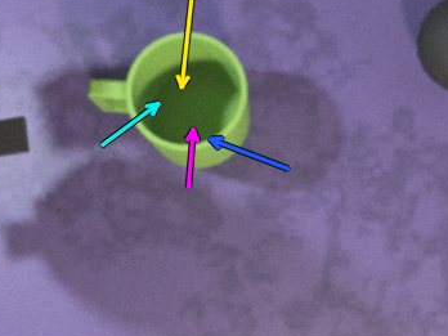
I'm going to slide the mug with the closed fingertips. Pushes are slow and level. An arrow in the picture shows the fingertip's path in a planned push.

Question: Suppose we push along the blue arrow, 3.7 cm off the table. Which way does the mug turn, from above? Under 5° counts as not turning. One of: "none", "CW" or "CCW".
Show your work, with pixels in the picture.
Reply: The push goes from [287, 168] to [210, 139].
In the picture, it goes mostly left.
The center of mass is at [185, 105].
The push's line passes below the center of mass.
Pushing left, below the center of mass, turns it clockwise.
Answer: CW
